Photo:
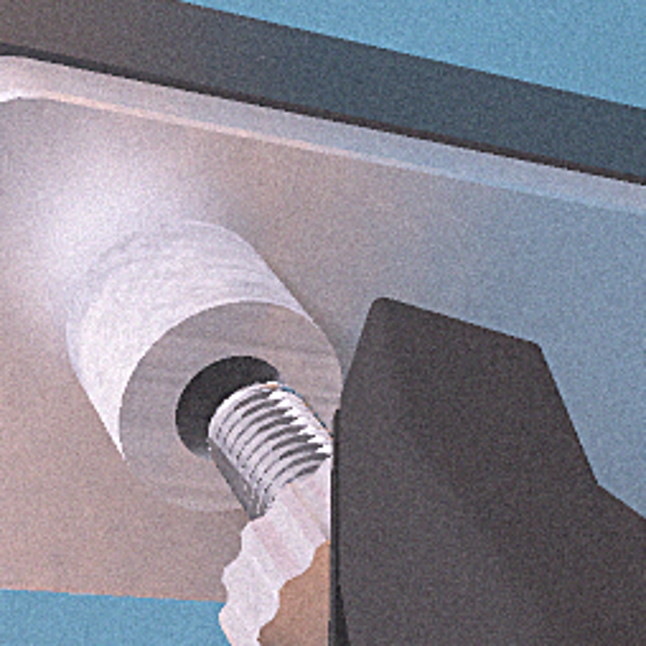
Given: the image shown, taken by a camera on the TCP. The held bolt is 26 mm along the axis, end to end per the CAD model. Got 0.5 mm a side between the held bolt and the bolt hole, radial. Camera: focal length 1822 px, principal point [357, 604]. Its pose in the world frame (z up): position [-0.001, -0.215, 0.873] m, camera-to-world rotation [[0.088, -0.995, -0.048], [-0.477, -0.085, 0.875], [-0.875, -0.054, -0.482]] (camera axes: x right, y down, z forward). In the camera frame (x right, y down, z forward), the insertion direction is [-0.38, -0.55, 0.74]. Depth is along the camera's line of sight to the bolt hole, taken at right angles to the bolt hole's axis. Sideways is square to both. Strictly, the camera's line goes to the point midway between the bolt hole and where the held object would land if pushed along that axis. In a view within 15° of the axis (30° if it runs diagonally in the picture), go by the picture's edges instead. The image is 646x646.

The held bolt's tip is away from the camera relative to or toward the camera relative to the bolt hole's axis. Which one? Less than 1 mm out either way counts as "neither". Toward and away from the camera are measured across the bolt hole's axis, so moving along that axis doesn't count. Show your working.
Tip at [258, 429], bolt hole at [232, 409]
Gap along the axis ≈ 6.3 mm
Pushed straight in, it lands at [229, 387]
Its miss has a component of 20.1 px toward the camera
Scale that way ≈ 11.28 px/mm
Offset = 20.1 / 11.28 = 1.8 mm
Final answer: Toward
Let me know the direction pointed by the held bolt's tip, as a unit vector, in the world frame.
[0.48, 0.88, 0.00]
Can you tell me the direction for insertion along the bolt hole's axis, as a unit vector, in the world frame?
[0.48, 0.88, 0.00]
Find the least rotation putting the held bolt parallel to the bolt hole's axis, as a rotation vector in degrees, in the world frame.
[0, 0, 0]
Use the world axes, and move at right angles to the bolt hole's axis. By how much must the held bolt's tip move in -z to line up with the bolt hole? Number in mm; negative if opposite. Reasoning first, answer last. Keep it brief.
Move right ≈ -0.7 mm, along [0.64, -0.35, -0.69]
Move away from the camera ≈ 1.8 mm, along [-0.60, 0.33, -0.73]
z: -0.7 × -0.69 + 1.8 × -0.73 = -0.8 mm
Final answer: +0.8
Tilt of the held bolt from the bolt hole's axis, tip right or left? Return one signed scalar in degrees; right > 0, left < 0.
0
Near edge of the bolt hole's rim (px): [203, 368]
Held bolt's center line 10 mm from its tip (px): [308, 500]
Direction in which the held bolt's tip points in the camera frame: [-0.38, -0.55, 0.75]
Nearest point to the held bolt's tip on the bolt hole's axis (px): [261, 451]
